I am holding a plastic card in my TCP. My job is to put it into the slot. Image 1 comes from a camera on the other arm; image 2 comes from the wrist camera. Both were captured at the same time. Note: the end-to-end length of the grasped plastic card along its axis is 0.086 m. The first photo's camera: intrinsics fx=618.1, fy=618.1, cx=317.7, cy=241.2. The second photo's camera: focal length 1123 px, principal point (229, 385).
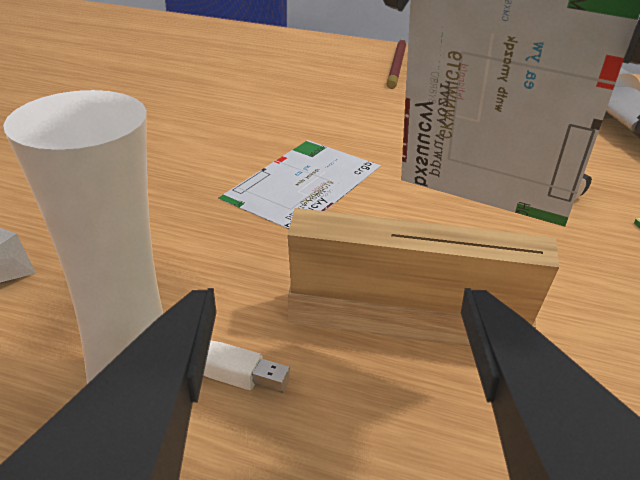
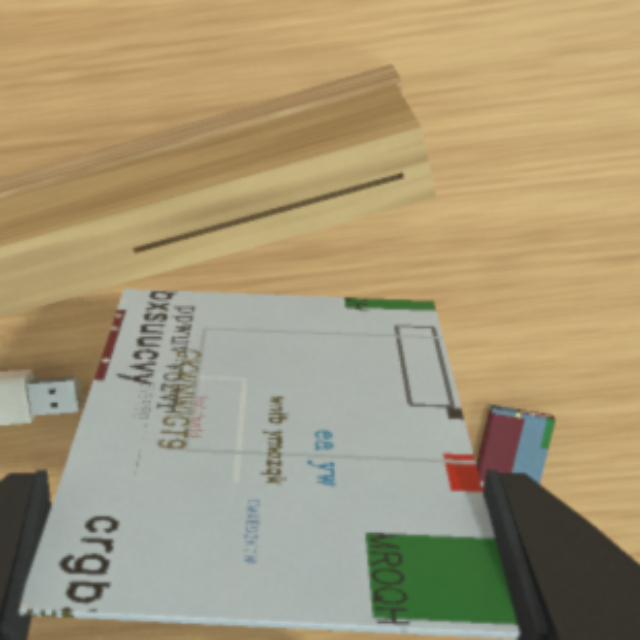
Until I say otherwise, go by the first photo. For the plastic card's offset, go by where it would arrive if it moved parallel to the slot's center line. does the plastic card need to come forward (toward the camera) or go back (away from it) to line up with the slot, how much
back, 5.9 mm
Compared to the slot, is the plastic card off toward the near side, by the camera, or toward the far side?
Toward the near side, 5.9 mm.
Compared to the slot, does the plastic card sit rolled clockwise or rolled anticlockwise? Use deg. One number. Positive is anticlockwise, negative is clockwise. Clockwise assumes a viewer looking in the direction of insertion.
-17
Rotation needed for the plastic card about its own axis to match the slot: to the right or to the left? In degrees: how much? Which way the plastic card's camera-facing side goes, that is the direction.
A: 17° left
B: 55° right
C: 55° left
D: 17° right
D
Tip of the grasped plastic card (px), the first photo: (479, 202)
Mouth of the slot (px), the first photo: (466, 243)
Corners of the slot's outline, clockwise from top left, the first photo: (394, 234), (539, 251), (540, 253), (394, 236)
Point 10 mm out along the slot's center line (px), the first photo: (471, 225)
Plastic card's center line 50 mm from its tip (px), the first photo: (505, 67)
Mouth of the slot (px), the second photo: (266, 213)
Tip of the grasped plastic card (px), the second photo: (278, 296)
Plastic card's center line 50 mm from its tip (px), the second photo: (272, 448)
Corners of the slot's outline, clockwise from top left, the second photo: (137, 246), (397, 173), (398, 179), (139, 252)
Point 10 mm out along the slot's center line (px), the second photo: (267, 231)
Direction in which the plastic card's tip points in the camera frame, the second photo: [0.05, -0.48, 0.88]
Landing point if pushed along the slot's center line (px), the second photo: (272, 242)
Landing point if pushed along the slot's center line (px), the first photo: (465, 256)
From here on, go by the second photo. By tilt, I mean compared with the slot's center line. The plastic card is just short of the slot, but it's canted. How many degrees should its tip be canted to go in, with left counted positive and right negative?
+3°
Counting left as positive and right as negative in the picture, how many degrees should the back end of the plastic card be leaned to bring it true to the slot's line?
-3°
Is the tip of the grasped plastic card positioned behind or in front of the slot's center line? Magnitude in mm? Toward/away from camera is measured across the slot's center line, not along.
Behind, 5.9 mm
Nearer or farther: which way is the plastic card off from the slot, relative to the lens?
Farther
